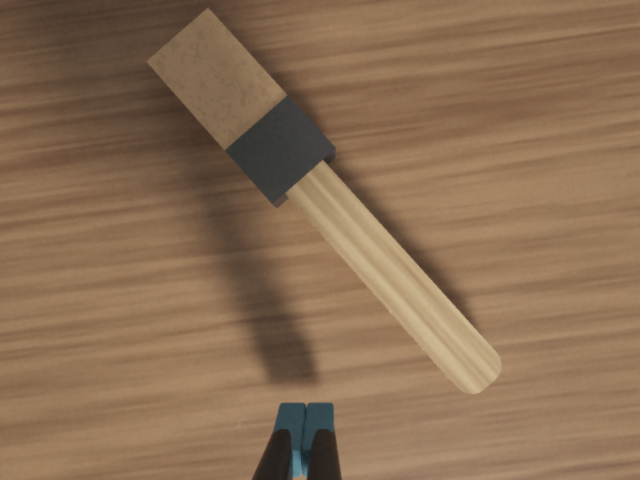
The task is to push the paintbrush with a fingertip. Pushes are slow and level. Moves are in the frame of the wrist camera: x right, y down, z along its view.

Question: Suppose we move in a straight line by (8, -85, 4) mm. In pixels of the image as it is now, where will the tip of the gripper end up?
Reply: (328, 177)

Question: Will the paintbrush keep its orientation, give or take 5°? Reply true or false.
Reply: false

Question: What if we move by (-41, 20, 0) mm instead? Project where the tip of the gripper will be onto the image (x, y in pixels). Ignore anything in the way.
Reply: (192, 470)
